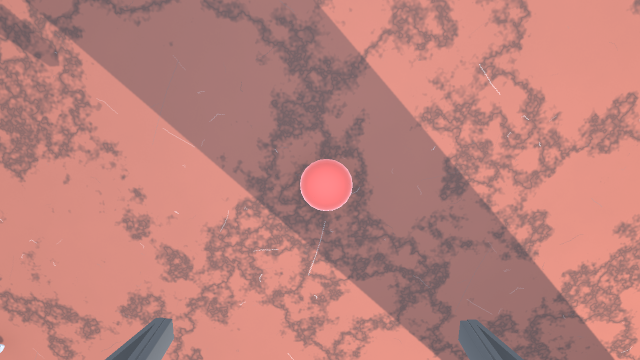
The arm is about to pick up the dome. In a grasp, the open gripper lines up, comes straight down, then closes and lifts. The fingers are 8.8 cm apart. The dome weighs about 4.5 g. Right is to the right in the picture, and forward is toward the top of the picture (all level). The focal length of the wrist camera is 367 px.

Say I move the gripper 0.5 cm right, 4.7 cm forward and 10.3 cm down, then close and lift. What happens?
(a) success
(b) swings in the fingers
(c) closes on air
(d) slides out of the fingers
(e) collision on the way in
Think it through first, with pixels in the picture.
Open fingertips: [247, 136] and [406, 137]
Their height above the table: 0.6 cm
Way in: clear.
Between the pads: nothing. They close 1.1 cm to the side of it.
Answer: c

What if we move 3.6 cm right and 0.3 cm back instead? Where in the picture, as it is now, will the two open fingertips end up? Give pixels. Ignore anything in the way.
[291, 336] and [573, 338]

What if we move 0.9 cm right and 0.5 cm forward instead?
[201, 312] and [489, 314]

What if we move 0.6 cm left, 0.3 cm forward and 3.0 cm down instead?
[187, 271] and [414, 273]

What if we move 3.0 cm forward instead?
[164, 235] and [467, 237]

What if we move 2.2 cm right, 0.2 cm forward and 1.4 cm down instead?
[253, 297] and [508, 299]

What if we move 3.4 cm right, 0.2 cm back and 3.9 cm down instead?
[292, 273] and [504, 275]

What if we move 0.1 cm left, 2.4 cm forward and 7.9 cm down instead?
[228, 189] and [402, 190]
